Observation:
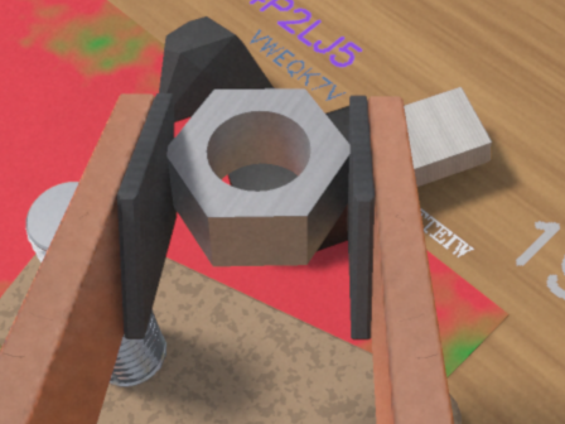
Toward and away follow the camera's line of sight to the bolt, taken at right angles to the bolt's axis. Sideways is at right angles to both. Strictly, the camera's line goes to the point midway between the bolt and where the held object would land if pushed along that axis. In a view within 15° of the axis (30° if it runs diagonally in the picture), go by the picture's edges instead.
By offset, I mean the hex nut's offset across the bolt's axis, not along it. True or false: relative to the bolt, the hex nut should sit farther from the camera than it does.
True

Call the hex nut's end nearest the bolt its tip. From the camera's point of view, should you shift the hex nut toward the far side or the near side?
The far side

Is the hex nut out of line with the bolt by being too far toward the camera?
Yes

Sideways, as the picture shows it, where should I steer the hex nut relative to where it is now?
Further left

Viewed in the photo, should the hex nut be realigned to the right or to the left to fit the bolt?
Left

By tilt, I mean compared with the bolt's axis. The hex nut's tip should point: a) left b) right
b

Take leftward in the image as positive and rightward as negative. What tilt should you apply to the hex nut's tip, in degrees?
-6°
